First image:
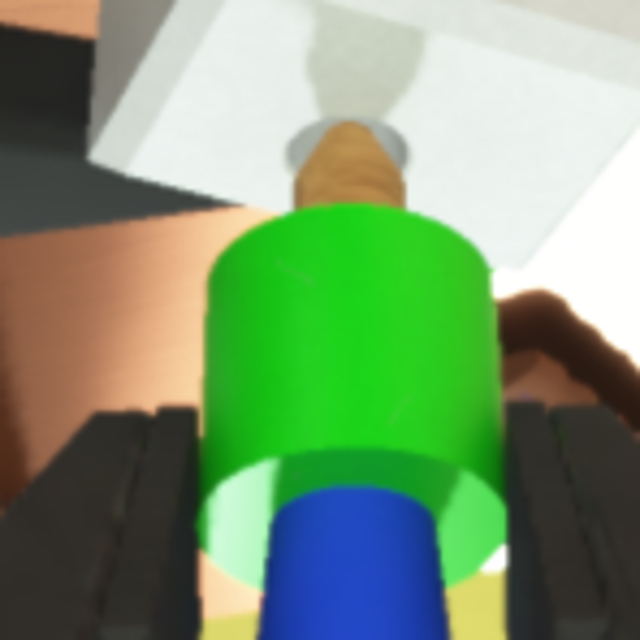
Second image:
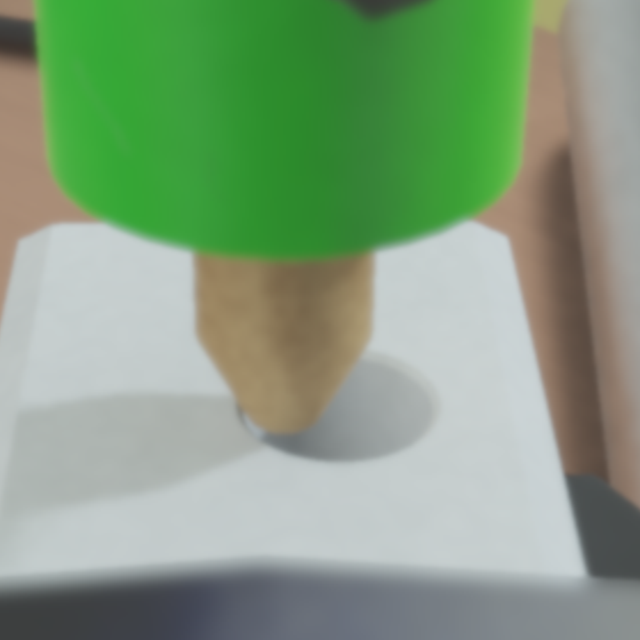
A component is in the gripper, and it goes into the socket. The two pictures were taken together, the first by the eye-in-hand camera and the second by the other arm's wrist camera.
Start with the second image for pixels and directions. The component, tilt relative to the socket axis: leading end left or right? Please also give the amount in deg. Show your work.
Leading end at x=283, y=412
10 mm back along its center line: x=284, y=163
If it were straight, that would be at x=284, y=163
The difference has a component of 0.0 px right
At about 30.3 px/mm, that's 0.0 / 30.3 = 0.0 mm
Its rear end leans asin(0.0 / 10) = 0° that way
So: 0°
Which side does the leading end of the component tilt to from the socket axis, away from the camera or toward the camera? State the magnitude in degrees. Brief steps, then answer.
If it were straight, the component would be seen about 55° from end-on
It's seen about 55° from end-on
Its rear end leans 55 - 55 = 0°
So: 0°
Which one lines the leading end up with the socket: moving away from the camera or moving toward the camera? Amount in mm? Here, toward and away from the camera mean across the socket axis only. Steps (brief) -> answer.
The second image: leading end at x=283, y=412, socket at x=337, y=402
The first image: leading end at x=348, y=136, socket at x=348, y=158
Let g be the gap along the axis, d the offset away from the second image's camera, and s the offset to the right in the second image
s ≈ -2.0 mm
In the second image it looks -0.4 mm out along the axis: 0.83 g + 0.56 d + 0.01 s = -0.4
In the first image it looks 0.0 mm across the axis (right is positive): 0.9 d - 0.43 s = 0.0
Solving: g = 0.2 mm, d = -1.0 mm
So: Away, 1.0 mm
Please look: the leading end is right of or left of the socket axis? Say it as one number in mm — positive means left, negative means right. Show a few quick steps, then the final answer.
Leading end at x=283, y=412, socket at x=337, y=402
Gap along the axis ≈ 0.1 mm
Pushed straight in, it lands at x=283, y=415
Its miss has a component of 54.0 px left
Scale that way ≈ 27.52 px/mm
Offset = 54.0 / 27.52 = 2.0 mm
So: 2.0
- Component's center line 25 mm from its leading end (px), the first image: x=352, y=525
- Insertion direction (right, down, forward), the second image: [0.01, 0.82, 0.57]
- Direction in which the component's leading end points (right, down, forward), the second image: [0.01, 0.82, 0.57]
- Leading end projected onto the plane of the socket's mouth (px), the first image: x=348, y=134
